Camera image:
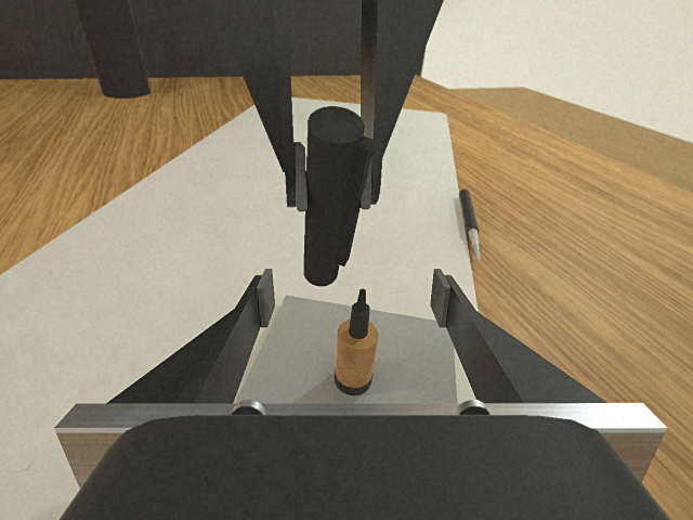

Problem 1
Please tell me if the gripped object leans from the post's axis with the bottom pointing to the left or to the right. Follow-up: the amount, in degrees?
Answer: 4 degrees left

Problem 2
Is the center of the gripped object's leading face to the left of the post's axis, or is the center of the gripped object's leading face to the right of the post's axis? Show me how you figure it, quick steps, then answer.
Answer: Bottom at (320, 271), post at (362, 290)
Gap along the axis ≈ 6.2 mm
Pushed straight on, it lands at (320, 286)
Its miss has a component of 42.4 px to the left
Scale that way ≈ 3.05 px/mm
Offset = 42.4 / 3.05 = 13.9 mm
Answer: Left

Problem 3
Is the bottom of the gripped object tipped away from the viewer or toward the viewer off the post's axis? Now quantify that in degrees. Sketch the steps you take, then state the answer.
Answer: If it were straight, the gripped object would be seen about 51° from end-on
It's seen about 31° from end-on
Its top leans 51 - 31 = 20° toward the viewer, so its bottom points away from the viewer
Answer: 20 degrees away
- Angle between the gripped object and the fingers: 37 degrees
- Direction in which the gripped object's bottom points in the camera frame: [-0.11, 0.54, 0.84]
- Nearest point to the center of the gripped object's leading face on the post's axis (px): (364, 276)
